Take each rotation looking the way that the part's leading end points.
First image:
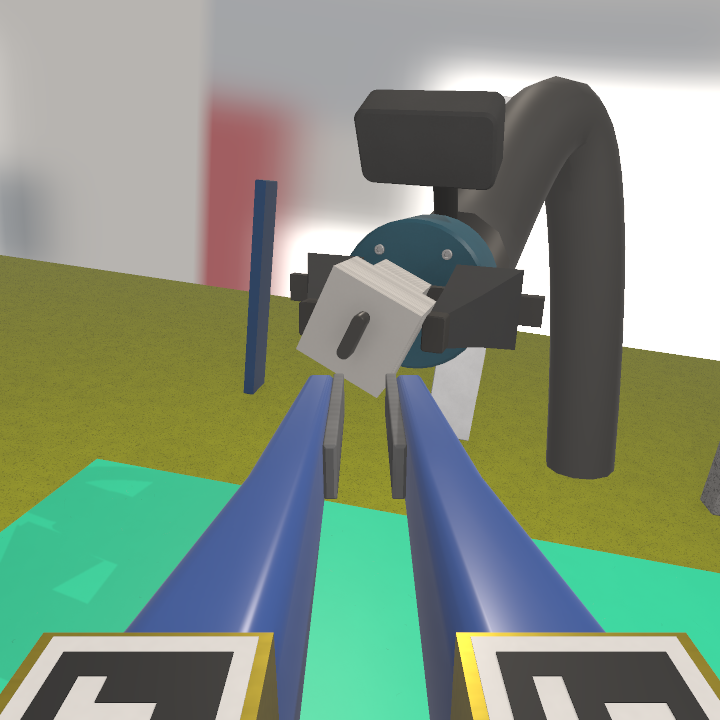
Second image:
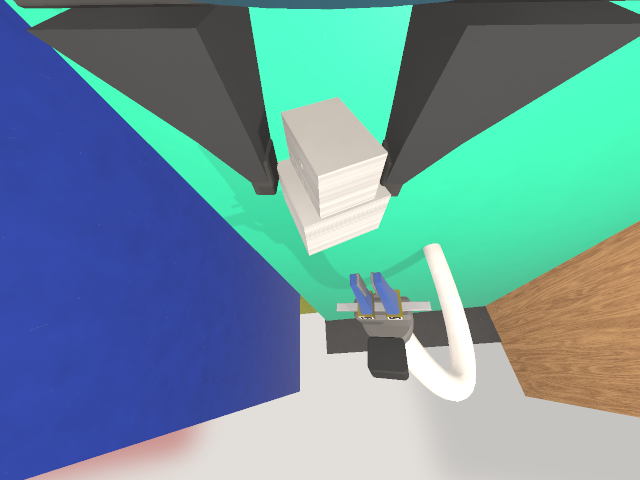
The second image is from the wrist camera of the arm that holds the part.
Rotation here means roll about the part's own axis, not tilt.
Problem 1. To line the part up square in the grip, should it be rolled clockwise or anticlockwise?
Clockwise
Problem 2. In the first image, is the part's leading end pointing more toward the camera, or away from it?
Toward
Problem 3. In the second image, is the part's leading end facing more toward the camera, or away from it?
Away
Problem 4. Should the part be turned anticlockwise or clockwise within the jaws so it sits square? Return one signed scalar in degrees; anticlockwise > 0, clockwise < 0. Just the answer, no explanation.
-25
